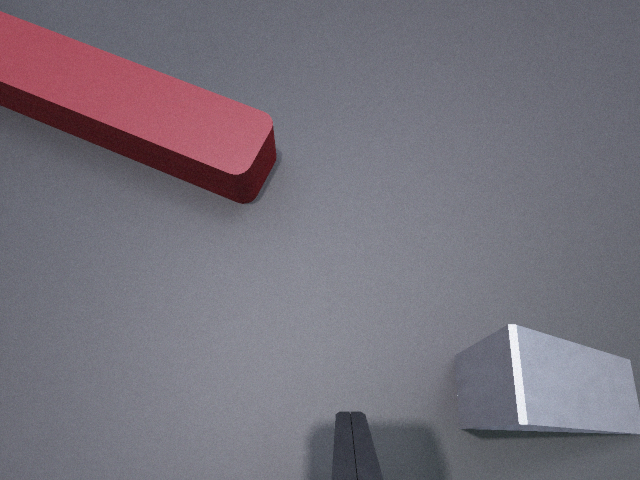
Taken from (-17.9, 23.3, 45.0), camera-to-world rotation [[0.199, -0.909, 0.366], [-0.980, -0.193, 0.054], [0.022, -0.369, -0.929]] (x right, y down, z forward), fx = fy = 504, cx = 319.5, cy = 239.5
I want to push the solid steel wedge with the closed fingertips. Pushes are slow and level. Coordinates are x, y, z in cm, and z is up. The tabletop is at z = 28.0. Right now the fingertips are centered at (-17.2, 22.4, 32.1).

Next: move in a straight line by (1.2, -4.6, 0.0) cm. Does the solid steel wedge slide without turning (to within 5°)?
No
